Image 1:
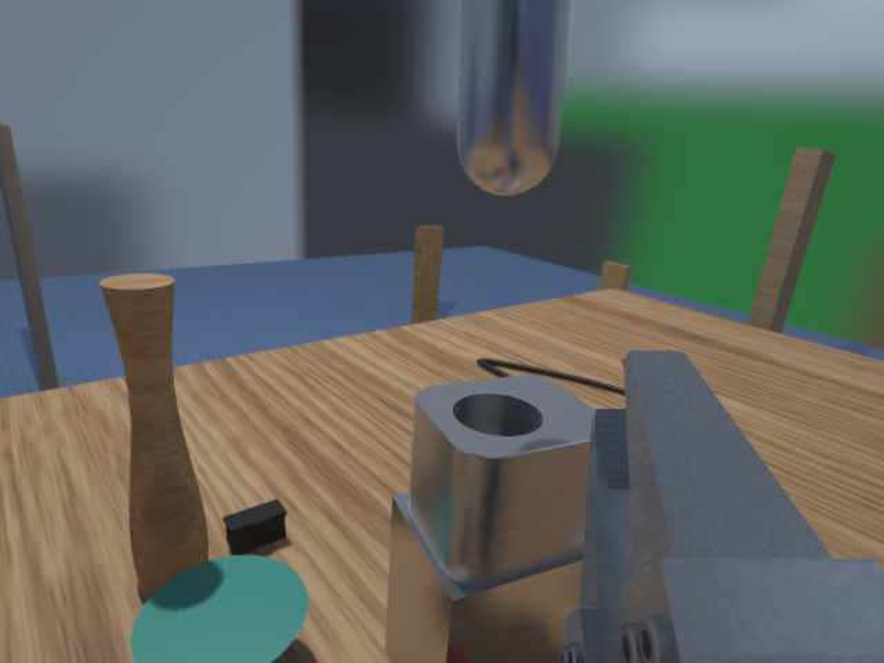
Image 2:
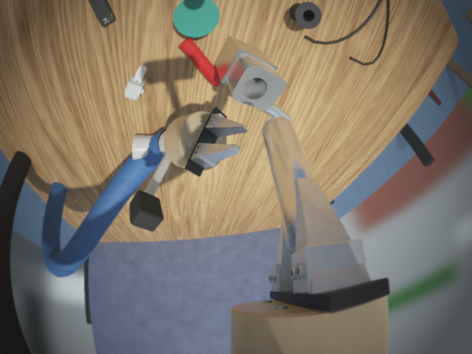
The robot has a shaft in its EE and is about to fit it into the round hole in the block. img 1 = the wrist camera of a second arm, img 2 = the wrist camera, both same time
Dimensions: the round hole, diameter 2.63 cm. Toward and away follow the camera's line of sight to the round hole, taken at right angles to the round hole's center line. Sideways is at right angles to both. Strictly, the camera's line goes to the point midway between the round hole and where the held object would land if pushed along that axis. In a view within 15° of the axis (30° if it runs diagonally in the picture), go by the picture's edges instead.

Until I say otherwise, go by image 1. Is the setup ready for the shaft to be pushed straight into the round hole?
No. Tilt the shaft's rear end 2 degrees to the right and 6 degrees away from the viewer, pivoting on its tip. Move the shaft 5.1 mm to the right and 0.7 mm toward the viewer. Then guide it straight in.
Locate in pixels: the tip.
[503, 193]
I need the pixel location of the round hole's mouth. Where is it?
[497, 413]
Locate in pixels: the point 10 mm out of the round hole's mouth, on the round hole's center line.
[501, 381]
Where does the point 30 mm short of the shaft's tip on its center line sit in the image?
[513, 59]
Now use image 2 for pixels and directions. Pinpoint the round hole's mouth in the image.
[255, 88]
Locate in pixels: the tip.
[274, 122]
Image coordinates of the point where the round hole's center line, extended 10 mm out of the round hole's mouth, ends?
[258, 93]
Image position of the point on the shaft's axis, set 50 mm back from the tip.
[292, 175]
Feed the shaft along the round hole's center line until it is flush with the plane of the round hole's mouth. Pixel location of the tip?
[253, 85]
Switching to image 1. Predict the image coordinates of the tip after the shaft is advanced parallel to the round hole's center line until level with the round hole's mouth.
[480, 410]
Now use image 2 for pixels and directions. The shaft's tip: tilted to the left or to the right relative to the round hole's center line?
Right
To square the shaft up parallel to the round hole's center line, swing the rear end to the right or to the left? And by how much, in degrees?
Right, 6 degrees
